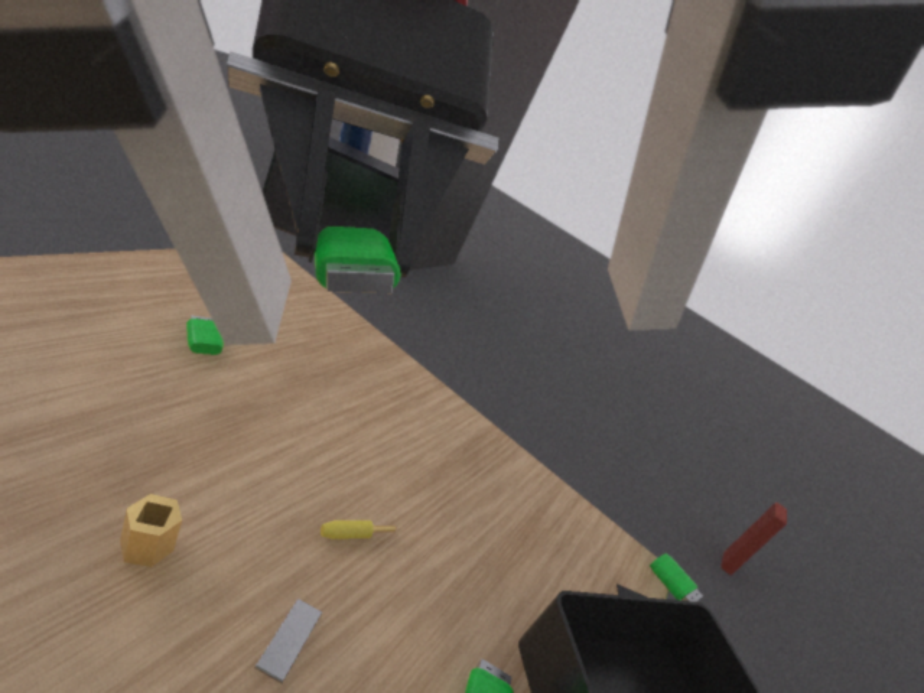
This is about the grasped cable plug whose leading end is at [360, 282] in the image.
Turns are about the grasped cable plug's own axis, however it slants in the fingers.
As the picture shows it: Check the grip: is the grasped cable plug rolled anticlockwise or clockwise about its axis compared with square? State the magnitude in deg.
anticlockwise, 10°
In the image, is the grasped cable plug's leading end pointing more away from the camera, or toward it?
toward
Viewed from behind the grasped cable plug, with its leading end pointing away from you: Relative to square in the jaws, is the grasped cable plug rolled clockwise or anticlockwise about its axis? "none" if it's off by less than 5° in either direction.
clockwise
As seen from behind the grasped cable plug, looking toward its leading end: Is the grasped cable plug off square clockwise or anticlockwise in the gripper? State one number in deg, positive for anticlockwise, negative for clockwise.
-10
